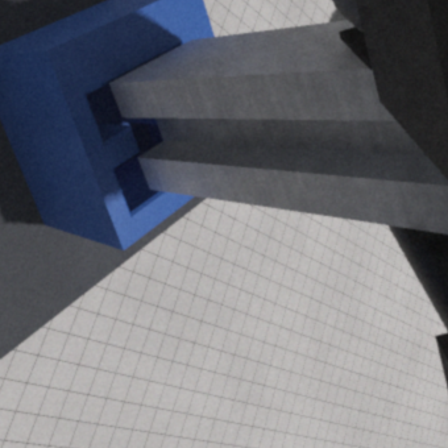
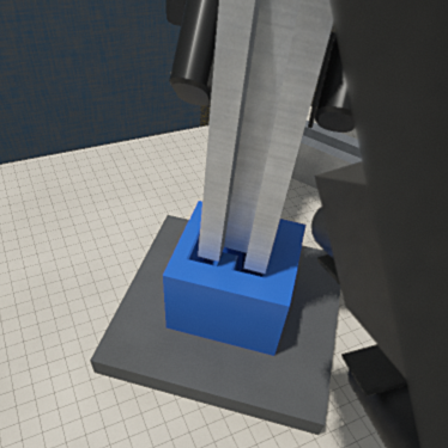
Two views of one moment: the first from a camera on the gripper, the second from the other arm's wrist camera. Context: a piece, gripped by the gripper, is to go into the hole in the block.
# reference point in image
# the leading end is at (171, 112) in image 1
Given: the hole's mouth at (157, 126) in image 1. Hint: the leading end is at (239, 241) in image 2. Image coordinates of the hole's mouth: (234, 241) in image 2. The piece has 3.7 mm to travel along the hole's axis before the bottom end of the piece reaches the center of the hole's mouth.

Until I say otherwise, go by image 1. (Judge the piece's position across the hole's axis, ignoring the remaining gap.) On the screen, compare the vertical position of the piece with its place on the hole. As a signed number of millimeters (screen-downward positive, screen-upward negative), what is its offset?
-3.9 mm
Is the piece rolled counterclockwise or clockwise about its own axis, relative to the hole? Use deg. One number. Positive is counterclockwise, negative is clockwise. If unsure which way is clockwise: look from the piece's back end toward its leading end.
0.0
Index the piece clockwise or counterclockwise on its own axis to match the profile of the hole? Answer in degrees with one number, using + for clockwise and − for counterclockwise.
0.0
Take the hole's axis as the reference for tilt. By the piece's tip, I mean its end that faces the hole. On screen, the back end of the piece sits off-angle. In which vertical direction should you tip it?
Down
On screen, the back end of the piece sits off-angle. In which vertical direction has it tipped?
Up
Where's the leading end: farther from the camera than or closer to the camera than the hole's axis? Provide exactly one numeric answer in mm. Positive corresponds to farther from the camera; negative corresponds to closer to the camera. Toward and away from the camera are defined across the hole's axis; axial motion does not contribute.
1.3
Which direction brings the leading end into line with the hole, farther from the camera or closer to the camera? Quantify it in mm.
1.3 mm closer
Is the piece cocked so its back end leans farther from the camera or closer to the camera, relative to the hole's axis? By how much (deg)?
1.2° closer
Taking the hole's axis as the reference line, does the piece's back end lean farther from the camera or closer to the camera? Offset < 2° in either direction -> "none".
none
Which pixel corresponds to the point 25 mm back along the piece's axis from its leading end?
(240, 112)
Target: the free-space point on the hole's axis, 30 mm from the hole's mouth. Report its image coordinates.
(241, 132)
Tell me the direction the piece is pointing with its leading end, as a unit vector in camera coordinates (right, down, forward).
[-0.67, 0.03, 0.74]
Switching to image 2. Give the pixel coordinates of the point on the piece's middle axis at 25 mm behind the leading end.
(247, 197)
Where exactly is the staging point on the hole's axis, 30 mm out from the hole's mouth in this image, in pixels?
(240, 188)
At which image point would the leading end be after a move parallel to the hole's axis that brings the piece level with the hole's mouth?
(238, 247)
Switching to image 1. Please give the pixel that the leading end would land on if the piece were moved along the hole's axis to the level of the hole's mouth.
(162, 111)
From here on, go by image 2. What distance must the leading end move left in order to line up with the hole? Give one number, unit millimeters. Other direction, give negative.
2.3
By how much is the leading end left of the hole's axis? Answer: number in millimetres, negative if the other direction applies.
-2.3
